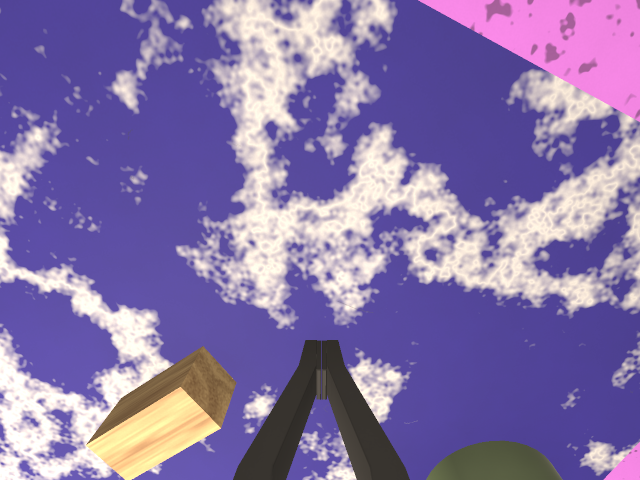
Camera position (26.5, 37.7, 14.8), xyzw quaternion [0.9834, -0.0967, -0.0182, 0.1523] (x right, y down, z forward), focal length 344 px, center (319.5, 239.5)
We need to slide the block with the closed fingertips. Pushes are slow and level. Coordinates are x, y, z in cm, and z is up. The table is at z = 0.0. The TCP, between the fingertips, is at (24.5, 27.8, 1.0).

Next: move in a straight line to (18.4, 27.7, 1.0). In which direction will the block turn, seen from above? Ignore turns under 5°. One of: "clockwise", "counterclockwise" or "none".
counterclockwise

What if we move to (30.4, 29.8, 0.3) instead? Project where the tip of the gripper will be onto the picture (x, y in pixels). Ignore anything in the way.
(438, 289)

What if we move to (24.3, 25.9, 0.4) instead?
(325, 378)
